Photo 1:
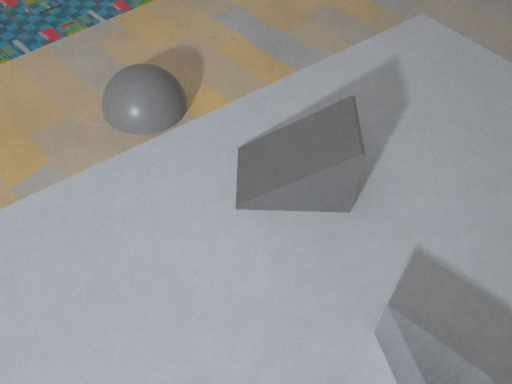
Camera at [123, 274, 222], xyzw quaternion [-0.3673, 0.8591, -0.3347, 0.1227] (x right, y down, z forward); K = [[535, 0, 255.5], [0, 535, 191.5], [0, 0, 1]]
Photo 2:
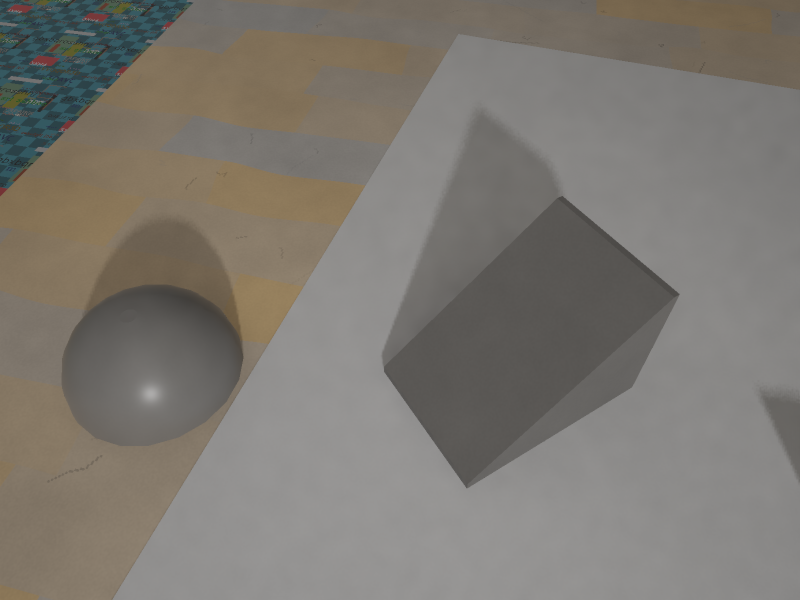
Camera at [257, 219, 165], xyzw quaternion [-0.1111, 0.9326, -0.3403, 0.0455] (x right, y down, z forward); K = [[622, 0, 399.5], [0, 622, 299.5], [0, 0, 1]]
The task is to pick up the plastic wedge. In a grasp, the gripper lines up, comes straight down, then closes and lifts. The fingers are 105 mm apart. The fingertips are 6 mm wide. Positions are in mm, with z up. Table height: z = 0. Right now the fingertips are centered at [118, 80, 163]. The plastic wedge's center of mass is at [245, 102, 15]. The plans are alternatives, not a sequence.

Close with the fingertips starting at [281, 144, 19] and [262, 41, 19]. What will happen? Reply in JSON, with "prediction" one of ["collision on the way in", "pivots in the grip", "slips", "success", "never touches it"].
{"prediction": "slips"}

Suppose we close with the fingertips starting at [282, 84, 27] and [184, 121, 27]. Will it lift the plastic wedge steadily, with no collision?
No.
